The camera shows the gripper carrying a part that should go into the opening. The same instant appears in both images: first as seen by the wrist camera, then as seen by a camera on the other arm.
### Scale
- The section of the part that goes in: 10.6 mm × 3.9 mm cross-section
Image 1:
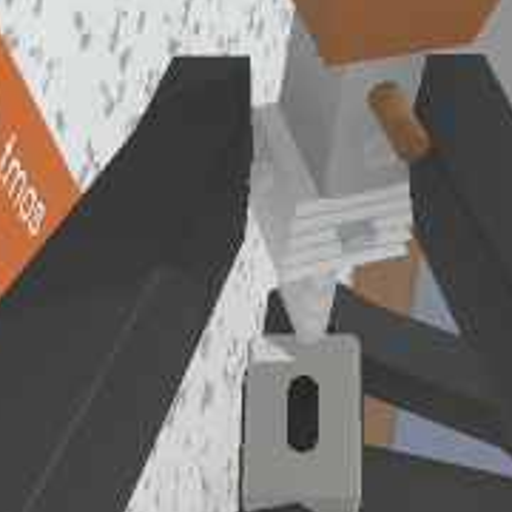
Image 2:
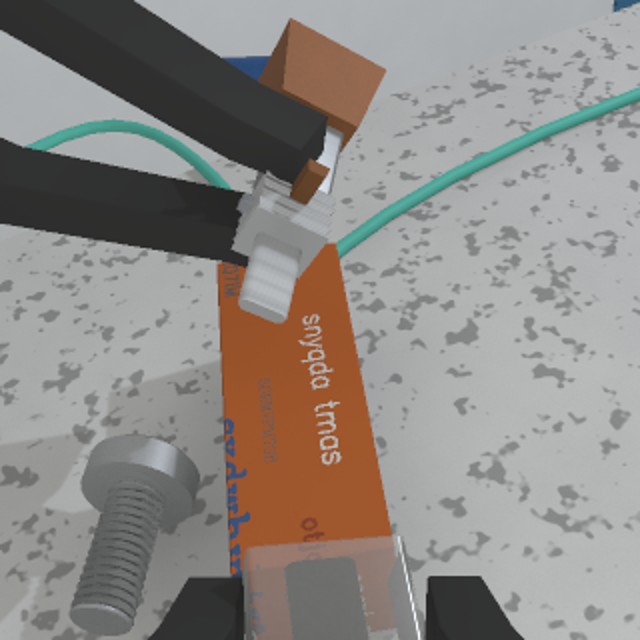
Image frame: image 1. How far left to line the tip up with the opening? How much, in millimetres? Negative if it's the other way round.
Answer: -0.6

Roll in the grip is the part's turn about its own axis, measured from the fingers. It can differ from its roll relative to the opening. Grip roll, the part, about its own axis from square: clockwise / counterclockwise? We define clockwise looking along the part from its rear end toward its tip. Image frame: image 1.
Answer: counterclockwise

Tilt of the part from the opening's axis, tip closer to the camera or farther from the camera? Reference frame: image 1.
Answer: closer

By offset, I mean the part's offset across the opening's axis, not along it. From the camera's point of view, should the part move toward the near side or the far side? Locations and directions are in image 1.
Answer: Toward the far side.

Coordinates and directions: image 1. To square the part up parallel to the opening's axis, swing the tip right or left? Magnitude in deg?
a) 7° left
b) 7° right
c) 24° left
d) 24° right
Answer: b

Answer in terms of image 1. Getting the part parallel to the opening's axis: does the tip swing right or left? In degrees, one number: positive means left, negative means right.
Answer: -7

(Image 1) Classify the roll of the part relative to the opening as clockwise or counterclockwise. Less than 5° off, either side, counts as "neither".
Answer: counterclockwise
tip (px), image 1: (300, 308)
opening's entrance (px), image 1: (302, 413)
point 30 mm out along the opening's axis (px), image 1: (304, 350)
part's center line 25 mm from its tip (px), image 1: (328, 171)
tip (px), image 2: (262, 311)
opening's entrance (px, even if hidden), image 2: (319, 565)
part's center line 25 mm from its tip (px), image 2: (285, 219)
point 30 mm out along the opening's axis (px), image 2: (297, 419)
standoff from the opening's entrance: 57.5 mm
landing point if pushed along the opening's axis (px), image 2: (296, 569)
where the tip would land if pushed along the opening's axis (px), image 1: (299, 438)

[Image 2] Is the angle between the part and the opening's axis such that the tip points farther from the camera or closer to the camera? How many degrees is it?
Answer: 5° farther

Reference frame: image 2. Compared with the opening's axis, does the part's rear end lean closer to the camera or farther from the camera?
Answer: closer
